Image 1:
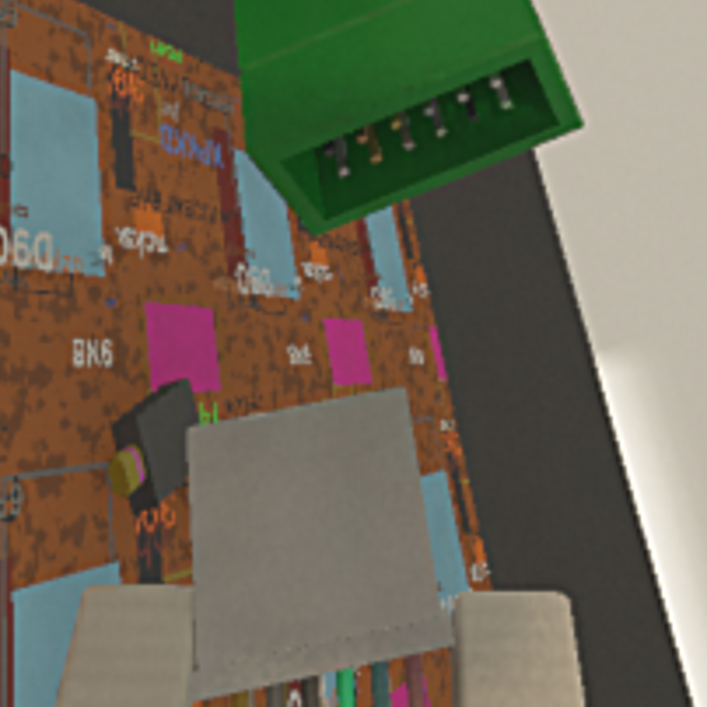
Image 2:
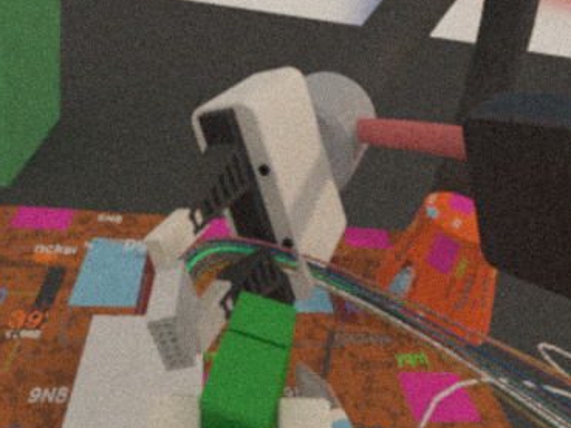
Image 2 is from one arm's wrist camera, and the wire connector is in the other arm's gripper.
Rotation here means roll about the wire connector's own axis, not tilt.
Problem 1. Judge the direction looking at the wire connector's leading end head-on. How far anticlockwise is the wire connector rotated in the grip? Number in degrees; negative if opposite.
-4
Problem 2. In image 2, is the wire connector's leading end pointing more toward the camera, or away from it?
toward
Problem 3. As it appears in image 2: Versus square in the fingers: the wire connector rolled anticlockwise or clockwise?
clockwise
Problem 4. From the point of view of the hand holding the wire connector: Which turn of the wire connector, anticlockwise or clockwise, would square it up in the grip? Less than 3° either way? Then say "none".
clockwise
